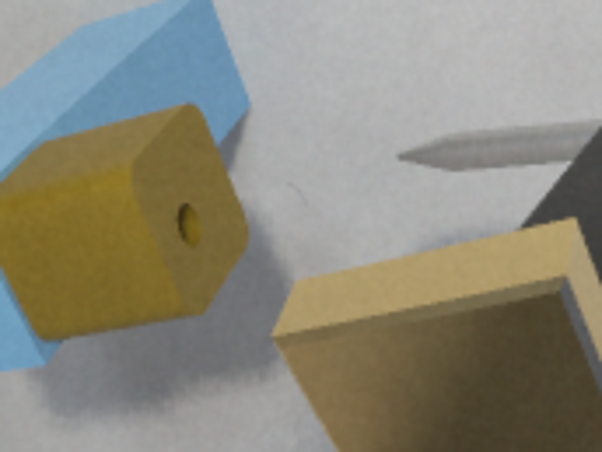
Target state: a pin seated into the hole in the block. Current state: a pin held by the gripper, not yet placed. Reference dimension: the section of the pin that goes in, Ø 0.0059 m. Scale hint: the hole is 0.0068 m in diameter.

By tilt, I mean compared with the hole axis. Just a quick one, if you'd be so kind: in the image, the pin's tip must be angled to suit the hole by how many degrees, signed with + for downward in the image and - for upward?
+7°
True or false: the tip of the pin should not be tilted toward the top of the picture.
True
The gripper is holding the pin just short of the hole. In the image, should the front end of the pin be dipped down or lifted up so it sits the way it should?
down
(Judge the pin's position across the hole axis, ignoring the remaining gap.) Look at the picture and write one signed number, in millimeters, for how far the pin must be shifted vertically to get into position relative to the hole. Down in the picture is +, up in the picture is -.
+3 mm
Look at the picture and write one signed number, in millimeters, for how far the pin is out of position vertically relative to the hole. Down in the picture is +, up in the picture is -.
-3 mm
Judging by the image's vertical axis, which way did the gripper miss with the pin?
Up
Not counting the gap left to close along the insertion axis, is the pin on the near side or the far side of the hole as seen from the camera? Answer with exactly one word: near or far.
far
